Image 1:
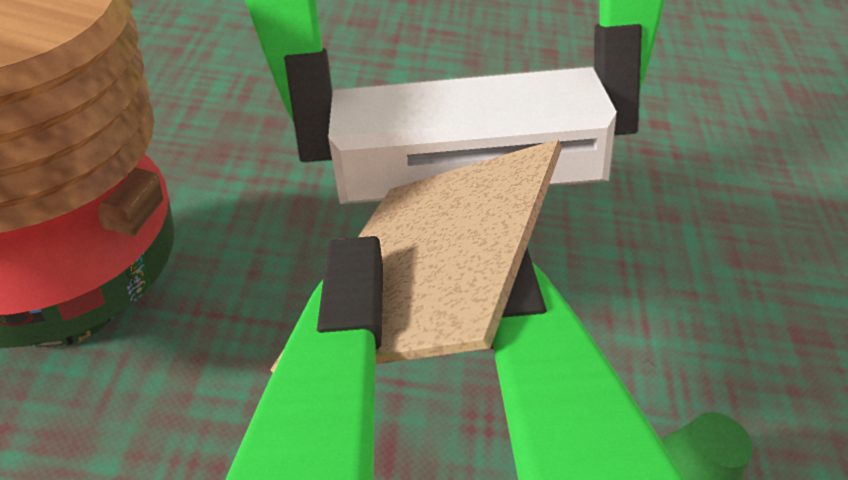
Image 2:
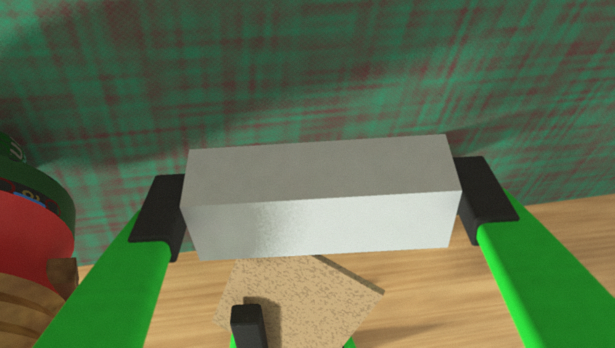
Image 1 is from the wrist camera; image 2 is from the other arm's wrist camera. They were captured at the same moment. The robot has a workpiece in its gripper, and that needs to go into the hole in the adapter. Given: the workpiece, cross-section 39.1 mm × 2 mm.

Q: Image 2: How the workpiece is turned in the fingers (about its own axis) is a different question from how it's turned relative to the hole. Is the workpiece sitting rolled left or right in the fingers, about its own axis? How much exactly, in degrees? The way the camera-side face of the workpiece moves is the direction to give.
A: left, 24°

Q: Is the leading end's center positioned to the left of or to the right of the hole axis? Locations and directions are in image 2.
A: left

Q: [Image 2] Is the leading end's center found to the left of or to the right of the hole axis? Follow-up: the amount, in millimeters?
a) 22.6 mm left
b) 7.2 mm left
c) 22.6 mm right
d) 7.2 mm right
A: b

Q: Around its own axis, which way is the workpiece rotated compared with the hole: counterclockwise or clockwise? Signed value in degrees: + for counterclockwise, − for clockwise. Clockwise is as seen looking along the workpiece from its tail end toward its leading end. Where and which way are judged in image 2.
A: +25

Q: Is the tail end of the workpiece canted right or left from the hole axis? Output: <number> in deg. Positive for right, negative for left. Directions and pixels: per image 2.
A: -21

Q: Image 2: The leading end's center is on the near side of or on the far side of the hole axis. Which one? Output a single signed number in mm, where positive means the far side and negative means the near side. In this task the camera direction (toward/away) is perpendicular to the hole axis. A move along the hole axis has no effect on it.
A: -0.9

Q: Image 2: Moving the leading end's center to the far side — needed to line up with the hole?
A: yes

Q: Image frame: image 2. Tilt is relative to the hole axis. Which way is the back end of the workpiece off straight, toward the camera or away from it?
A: Toward the camera, by 3°.

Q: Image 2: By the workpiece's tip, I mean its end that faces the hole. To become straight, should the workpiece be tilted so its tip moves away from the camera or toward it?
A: It should be tilted so its tip moves toward the camera.
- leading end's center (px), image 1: x=470, y=169
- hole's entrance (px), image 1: x=501, y=152
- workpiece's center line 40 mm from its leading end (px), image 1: x=403, y=296
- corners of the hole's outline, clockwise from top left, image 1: x=406, y=154, x=597, y=138, x=596, y=149, x=407, y=166
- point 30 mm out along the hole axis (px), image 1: x=524, y=241
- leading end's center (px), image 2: x=318, y=255
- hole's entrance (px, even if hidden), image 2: x=345, y=237
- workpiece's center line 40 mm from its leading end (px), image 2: x=276, y=327
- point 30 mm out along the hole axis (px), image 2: x=345, y=296
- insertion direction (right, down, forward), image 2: [-0.06, -0.67, -0.74]
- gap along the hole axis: 6.5 mm
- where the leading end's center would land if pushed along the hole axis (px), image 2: x=317, y=241
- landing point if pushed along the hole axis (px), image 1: x=467, y=152
